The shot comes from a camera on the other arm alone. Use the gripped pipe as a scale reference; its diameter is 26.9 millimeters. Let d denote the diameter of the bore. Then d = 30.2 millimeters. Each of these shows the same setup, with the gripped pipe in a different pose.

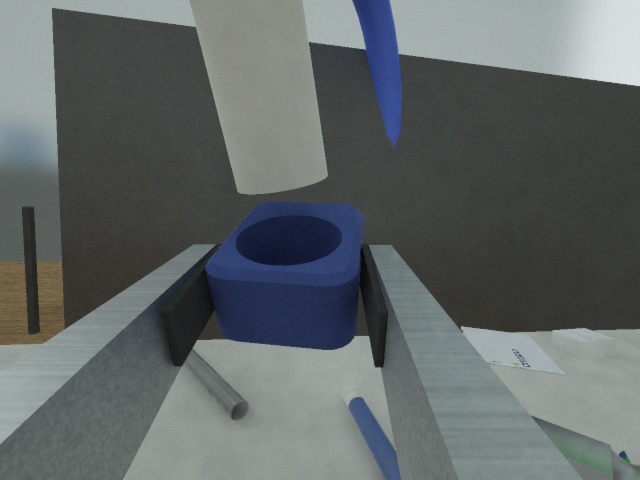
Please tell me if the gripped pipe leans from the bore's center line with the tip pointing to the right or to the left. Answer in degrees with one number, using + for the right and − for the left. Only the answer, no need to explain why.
+6.3
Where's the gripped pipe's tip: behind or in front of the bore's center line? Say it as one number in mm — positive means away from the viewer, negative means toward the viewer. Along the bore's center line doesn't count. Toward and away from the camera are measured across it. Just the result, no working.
+11.3
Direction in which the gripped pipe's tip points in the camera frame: [0.15, 0.92, 0.37]

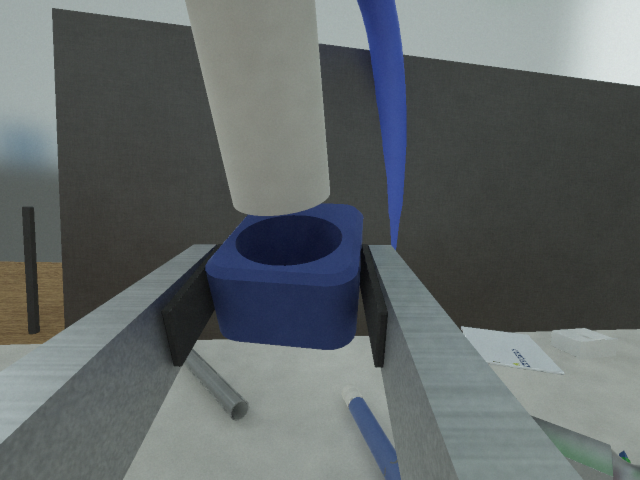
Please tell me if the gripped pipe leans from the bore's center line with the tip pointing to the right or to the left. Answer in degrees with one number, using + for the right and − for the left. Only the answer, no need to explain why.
+3.6
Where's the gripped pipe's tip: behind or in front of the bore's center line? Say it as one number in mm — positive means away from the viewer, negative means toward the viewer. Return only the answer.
+3.9
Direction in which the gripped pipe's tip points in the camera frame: [0.08, 0.87, 0.48]

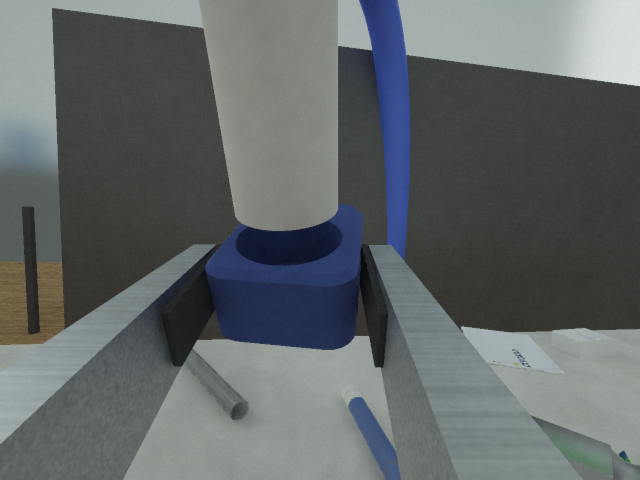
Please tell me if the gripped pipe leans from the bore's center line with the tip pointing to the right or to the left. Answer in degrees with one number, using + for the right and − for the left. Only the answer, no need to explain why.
0.0
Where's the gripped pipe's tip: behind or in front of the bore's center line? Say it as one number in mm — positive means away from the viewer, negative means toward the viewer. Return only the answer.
-2.4
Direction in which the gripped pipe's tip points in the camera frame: [0.02, 0.87, 0.49]

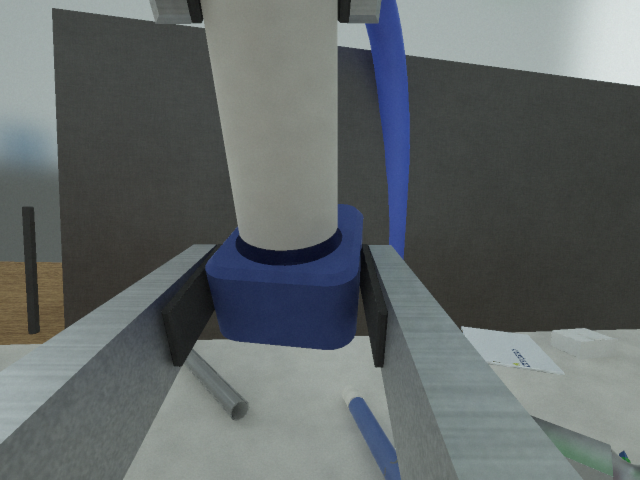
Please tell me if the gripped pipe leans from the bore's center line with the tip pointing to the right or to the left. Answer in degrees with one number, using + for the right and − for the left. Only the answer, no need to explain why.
0.0
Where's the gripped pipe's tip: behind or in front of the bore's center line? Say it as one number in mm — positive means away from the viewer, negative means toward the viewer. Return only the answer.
-1.2
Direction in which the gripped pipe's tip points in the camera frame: [0.02, 0.87, 0.49]

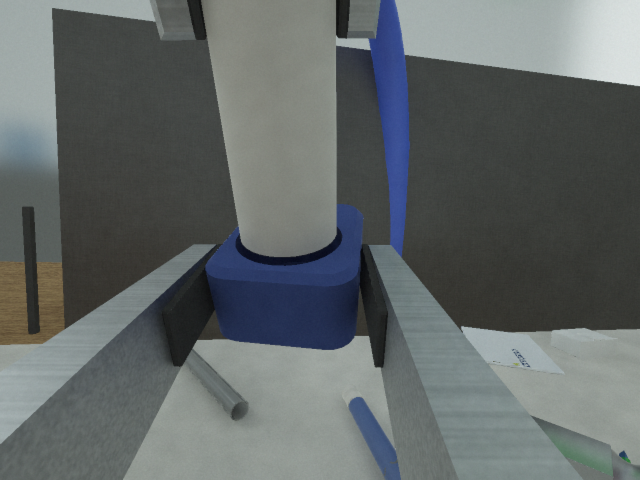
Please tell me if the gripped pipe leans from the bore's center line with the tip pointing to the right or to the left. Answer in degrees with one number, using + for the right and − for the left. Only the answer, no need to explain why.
0.0
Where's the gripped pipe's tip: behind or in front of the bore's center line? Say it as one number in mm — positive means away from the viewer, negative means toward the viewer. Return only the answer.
0.0
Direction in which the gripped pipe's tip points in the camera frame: [0.02, 0.87, 0.49]

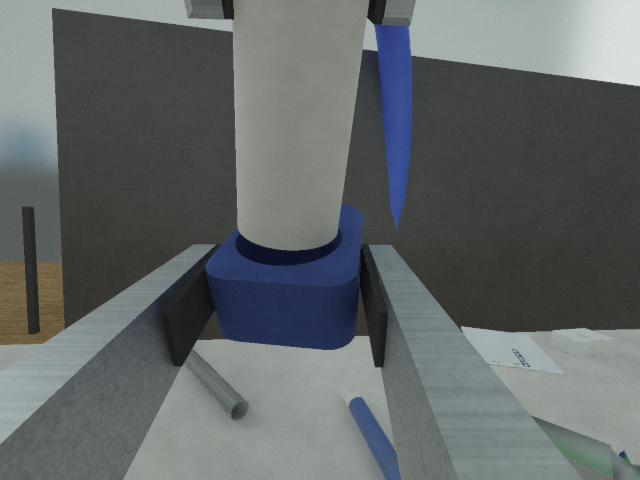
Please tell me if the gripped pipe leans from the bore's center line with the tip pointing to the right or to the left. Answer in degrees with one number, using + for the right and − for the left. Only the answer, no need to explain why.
-7.2
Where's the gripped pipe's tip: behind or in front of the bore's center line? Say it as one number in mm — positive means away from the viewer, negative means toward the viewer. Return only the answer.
-2.1
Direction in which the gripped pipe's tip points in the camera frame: [-0.10, 0.88, 0.47]

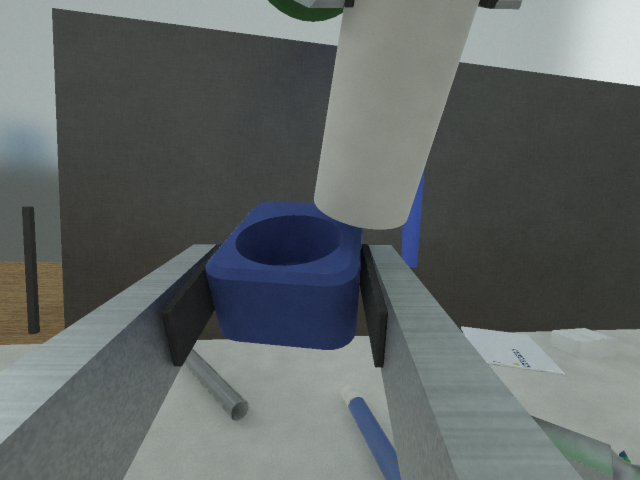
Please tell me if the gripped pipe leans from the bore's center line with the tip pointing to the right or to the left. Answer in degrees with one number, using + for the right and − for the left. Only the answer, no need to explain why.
-10.3
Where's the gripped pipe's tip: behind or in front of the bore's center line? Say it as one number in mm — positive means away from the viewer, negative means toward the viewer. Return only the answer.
+3.6
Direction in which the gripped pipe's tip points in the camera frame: [-0.16, 0.84, 0.51]

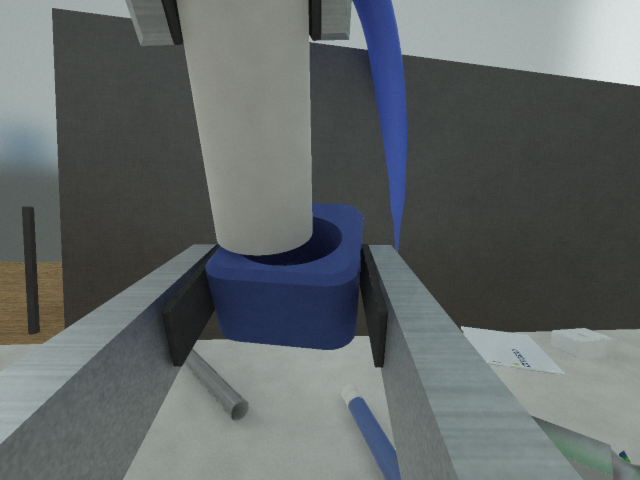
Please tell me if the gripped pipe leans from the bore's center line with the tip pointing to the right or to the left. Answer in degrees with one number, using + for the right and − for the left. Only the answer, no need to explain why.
-1.5
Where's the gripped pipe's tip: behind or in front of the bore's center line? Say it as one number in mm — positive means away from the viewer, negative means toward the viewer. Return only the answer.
+2.2
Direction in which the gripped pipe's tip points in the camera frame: [0.00, 0.89, 0.45]
